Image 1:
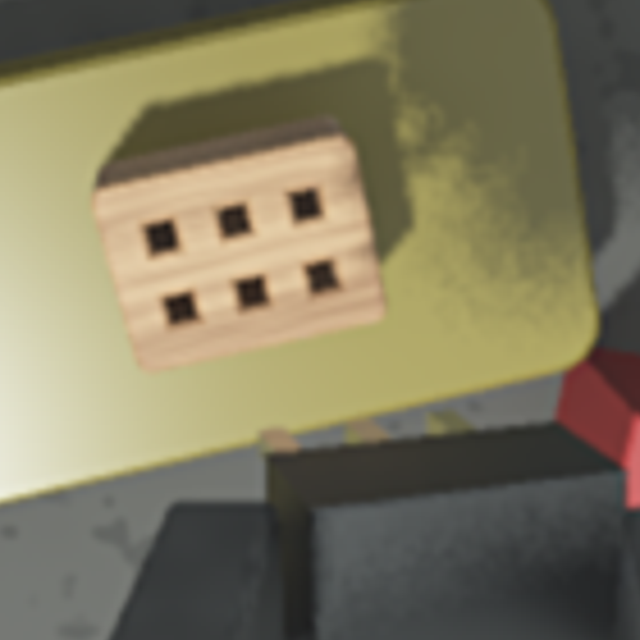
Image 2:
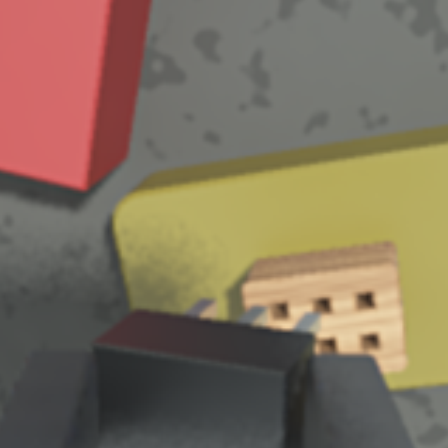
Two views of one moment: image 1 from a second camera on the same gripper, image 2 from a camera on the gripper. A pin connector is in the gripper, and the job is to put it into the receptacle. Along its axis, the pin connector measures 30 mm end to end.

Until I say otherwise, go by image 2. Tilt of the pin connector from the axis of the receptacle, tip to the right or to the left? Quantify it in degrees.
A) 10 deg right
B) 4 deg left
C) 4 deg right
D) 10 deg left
A

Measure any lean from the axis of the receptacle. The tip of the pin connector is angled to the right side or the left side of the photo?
It is angled to the right side.

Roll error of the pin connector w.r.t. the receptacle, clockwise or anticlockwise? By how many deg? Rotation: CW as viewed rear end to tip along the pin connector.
Clockwise, 11 deg

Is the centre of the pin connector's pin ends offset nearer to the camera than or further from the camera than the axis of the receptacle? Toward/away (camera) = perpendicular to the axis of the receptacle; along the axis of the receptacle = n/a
Nearer

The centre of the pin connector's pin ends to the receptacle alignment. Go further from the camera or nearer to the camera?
Further

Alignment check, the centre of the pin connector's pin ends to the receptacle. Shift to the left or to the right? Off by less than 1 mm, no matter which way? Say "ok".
Right

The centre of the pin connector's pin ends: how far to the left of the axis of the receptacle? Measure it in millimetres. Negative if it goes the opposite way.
9.9

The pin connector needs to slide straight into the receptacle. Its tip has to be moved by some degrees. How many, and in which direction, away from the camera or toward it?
3 degrees, away from the camera.

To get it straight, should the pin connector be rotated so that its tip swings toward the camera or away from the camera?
Away from the camera
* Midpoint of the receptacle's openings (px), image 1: (243, 257)
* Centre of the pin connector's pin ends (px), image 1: (358, 473)
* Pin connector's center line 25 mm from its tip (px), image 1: (454, 574)
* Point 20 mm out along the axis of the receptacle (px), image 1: (253, 300)
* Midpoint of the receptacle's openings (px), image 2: (324, 328)
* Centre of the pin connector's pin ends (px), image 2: (259, 338)
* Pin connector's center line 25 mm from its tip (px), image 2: (199, 407)
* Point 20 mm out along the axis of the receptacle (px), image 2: (316, 368)
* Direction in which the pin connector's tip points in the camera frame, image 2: [0.35, -0.40, 0.84]
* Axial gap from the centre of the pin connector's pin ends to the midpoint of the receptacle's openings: 38.5 mm
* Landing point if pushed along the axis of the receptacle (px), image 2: (285, 264)
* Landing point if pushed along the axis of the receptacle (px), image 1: (319, 359)
